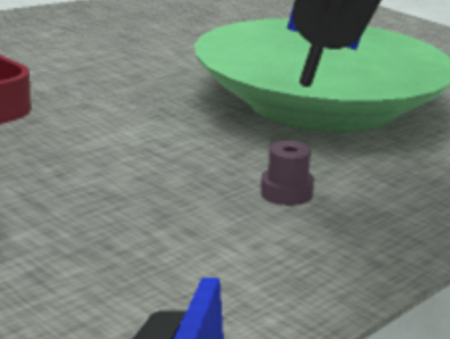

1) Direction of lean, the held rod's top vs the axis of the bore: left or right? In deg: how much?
11 degrees right

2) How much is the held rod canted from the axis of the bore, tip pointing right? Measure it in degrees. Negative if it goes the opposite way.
-11
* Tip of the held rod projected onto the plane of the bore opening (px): (299, 149)
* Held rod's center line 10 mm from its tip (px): (313, 59)
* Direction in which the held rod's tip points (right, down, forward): [-0.31, 0.75, 0.58]
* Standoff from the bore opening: 22.8 mm
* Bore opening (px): (290, 148)

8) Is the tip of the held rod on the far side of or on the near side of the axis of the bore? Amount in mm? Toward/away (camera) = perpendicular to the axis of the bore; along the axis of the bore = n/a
0.4 mm to the near side
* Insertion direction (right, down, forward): [-0.11, 0.92, 0.38]

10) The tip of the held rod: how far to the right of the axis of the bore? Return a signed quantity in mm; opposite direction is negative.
+3.1

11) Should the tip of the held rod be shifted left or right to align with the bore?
Left

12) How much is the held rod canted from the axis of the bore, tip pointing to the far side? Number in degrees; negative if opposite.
+16

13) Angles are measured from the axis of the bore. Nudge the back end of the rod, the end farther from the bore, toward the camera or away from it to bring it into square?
Away from it
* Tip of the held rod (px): (304, 84)
